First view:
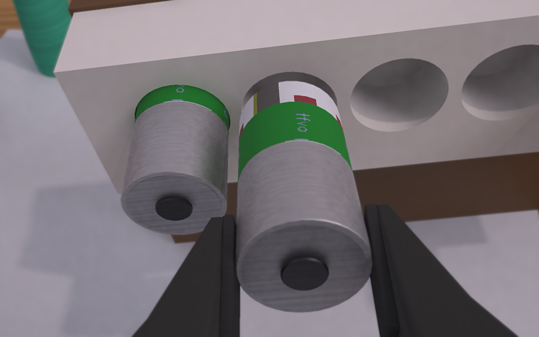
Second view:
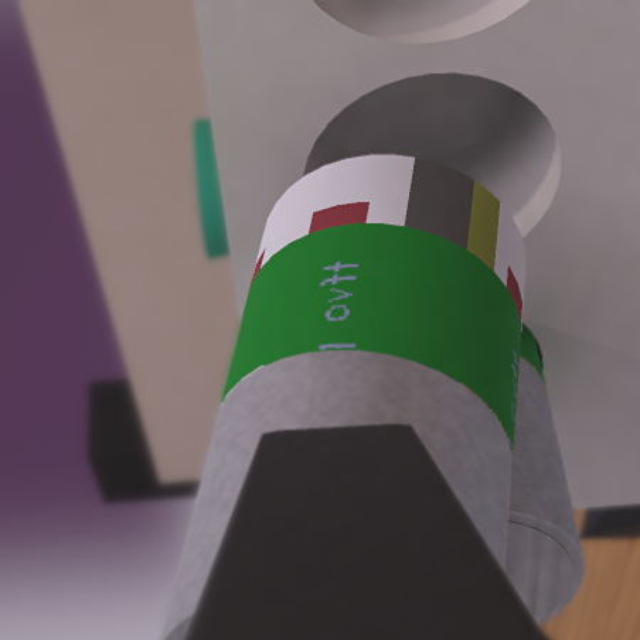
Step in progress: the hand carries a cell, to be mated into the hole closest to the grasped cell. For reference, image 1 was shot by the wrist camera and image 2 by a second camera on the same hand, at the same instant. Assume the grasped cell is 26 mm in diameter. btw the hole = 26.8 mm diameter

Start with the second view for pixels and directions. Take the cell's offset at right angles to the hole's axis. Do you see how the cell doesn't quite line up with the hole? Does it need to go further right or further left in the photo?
It needs to go further right.
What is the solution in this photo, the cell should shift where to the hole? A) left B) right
B
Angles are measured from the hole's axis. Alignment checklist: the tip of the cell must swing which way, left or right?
left
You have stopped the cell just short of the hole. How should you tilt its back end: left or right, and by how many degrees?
Right, 11°
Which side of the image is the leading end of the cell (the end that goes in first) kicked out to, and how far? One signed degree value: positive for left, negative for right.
-11°
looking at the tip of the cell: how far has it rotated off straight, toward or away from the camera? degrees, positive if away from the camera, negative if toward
+3°
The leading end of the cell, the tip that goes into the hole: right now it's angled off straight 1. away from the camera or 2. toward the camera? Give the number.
1
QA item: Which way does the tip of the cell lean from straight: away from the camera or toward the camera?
The tip leans 3° away from the camera.
